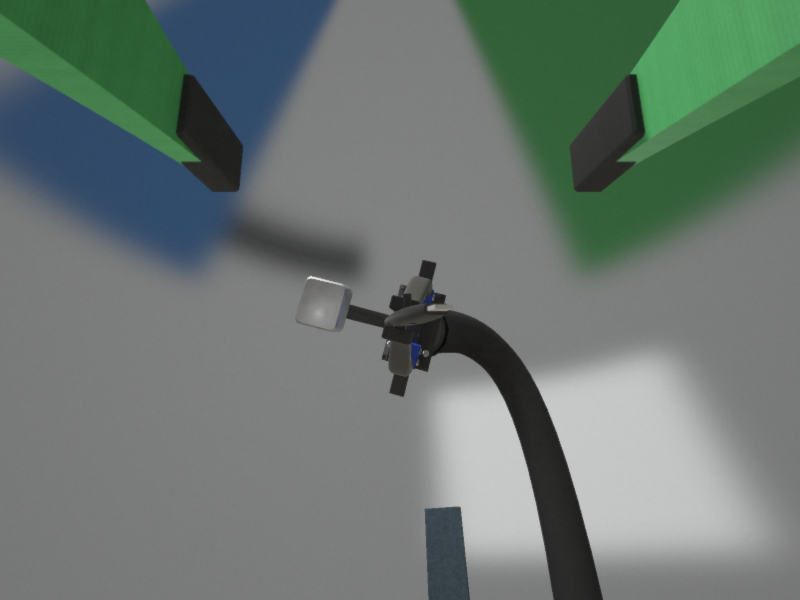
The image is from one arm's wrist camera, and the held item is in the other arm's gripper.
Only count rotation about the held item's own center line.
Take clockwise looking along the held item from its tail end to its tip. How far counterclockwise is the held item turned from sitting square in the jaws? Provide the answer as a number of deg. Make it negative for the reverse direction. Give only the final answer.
-14.0
